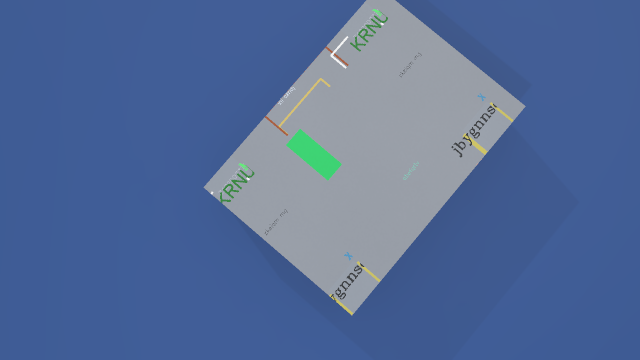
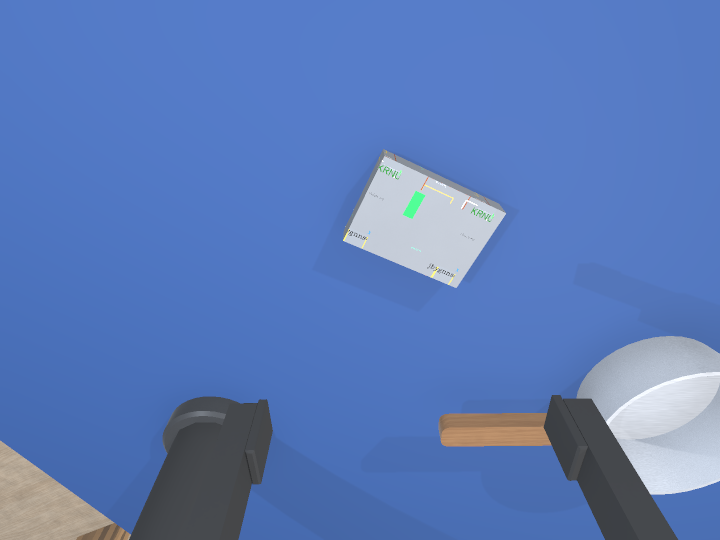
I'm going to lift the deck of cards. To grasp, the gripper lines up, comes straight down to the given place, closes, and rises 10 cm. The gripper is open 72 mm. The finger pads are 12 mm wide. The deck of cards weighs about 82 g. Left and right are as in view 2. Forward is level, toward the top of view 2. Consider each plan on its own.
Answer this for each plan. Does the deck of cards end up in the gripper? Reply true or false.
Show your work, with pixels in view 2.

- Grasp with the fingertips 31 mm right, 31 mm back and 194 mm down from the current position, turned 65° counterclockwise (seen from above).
Open fingertips: (401, 267) and (451, 178)
Their height above the table: 12 mm
Way in: clear.
The fingers overlap it by 6 mm from their tips.
Width at the pads: 63 mm
Once gripped, the pads press on it head-on.
Weight: about 82 g
Center of mass: (421, 222), 3 mm horizontally from the middle of where it's gripped
The pads can hold that.
Answer: true

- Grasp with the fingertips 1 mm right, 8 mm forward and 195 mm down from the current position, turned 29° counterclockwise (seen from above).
Open fingertips: (335, 195) and (433, 139)
Their height above the table: 11 mm
Way in: clear.
The fingers overlap it by 7 mm from their tips.
They meet a corner or a slope.
That's too steep for friction to hold.
Answer: false

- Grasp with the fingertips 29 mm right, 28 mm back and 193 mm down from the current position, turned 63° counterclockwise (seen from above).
Open fingertips: (397, 265) and (450, 176)
Their height above the table: 13 mm
Way in: clear.
The fingers overlap it by 5 mm from their tips.
Width at the pads: 63 mm
Once gripped, the pads press on it head-on.
Weight: about 82 g
Center of mass: (421, 222), 1 mm horizontally from the middle of where it's gripped
The pads can hold that.
Answer: true

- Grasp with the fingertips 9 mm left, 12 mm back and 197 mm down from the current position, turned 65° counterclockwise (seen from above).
Open fingertips: (345, 242) and (389, 148)
Their height above the table: 9 mm
Way in: clear.
The fingers overlap it by 9 mm from their tips.
Width at the pads: 63 mm
Once gripped, the pads press on it head-on.
Weight: about 82 g
Center of mass: (421, 222), 42 mm horizontally from the middle of where it's gripped
The pads can hold that.
Answer: true

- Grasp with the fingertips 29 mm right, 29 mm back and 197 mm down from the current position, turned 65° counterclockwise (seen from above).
Open fingertips: (398, 263) and (447, 174)
Their height above the table: 9 mm
Way in: clear.
The fingers overlap it by 9 mm from their tips.
Width at the pads: 63 mm
Once gripped, the pads press on it head-on.
Weight: about 82 g
Center of mass: (421, 222), 0 mm horizontally from the middle of where it's gripped
The pads can hold that.
Answer: true
